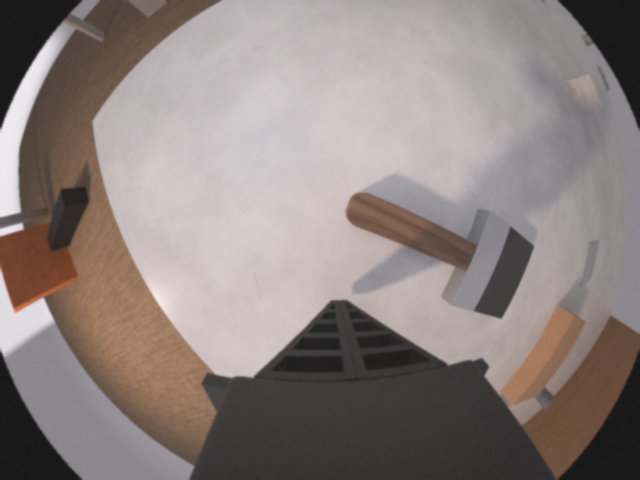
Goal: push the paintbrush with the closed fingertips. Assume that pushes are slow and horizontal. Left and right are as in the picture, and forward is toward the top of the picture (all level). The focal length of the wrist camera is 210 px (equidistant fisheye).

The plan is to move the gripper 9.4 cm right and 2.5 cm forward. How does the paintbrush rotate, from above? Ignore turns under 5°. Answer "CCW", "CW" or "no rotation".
no rotation

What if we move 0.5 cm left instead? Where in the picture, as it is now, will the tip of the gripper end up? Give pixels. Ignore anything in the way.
[331, 305]

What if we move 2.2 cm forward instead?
[340, 270]
